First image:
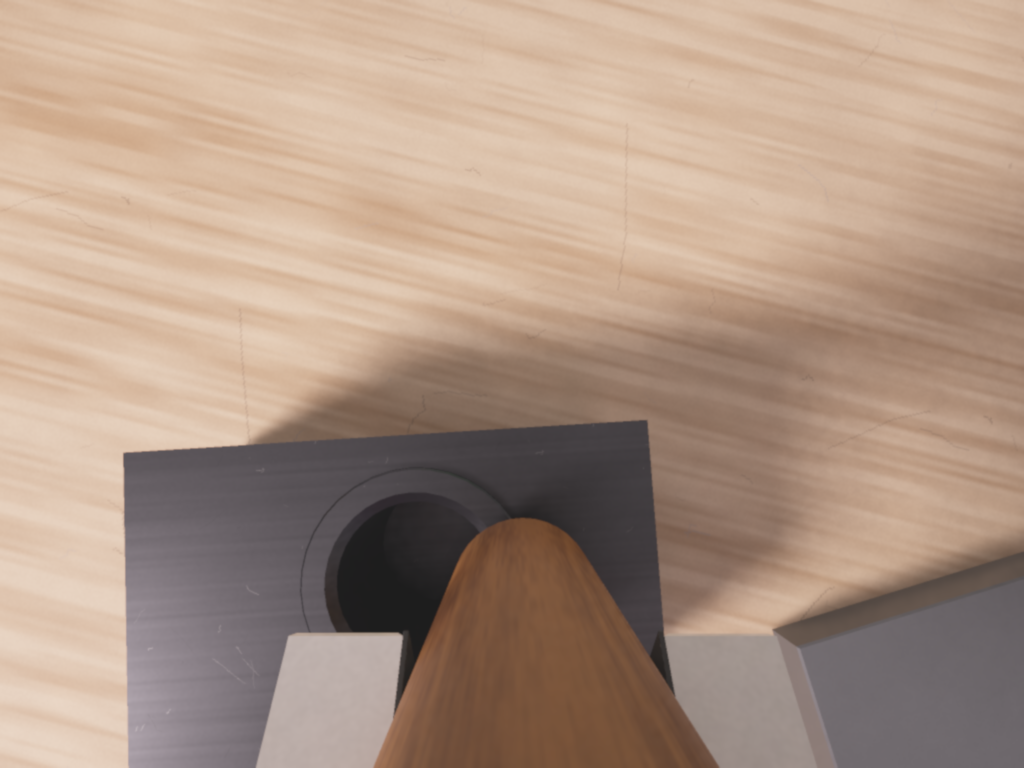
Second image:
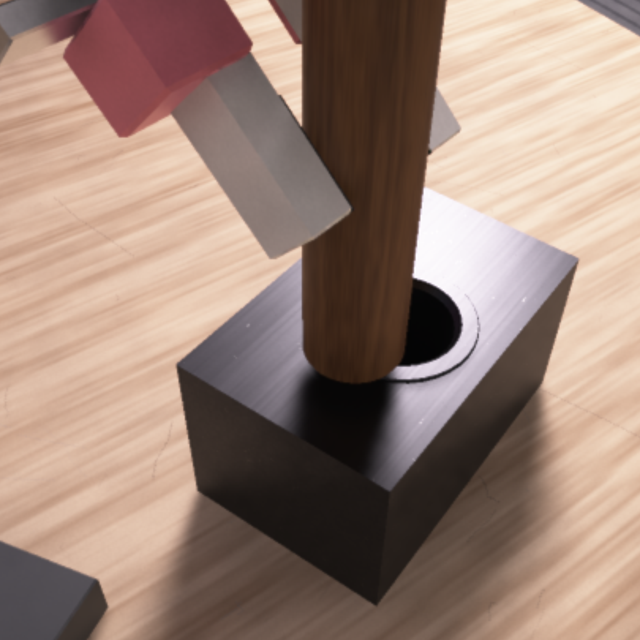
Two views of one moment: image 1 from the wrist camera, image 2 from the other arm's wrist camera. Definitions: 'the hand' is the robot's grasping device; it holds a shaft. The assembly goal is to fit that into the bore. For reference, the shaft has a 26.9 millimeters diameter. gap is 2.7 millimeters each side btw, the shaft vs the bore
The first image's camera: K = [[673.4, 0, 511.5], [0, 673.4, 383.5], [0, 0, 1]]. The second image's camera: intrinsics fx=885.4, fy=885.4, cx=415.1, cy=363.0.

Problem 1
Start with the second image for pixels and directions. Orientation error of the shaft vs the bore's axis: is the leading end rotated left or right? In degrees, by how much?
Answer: 0 deg
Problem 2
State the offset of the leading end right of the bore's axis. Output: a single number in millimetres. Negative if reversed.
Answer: -11.8
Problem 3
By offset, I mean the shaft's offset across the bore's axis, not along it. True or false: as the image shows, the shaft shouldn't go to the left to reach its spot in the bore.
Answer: True
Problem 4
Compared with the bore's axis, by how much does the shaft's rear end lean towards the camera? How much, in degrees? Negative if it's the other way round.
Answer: -1
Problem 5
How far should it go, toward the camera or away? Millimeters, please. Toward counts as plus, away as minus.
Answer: -17.7 mm
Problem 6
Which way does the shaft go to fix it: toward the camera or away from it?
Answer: Away from the camera, 17.7 mm.
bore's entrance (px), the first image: [415, 584]
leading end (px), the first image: [523, 589]
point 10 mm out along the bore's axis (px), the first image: [408, 595]
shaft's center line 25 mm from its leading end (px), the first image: [526, 626]
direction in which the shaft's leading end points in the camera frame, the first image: [0.00, 0.08, 1.00]
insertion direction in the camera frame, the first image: [-0.01, 0.08, 1.00]
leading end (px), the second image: [353, 344]
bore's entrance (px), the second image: [399, 318]
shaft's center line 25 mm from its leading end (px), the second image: [357, 273]
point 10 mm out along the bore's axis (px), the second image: [401, 293]
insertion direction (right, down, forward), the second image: [-0.09, 0.67, 0.74]
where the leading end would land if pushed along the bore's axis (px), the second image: [352, 361]
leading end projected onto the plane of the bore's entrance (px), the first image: [522, 582]
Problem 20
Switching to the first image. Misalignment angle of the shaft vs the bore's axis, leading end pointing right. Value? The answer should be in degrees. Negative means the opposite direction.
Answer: 1
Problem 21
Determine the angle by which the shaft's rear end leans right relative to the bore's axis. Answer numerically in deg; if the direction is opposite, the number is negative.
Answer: -1
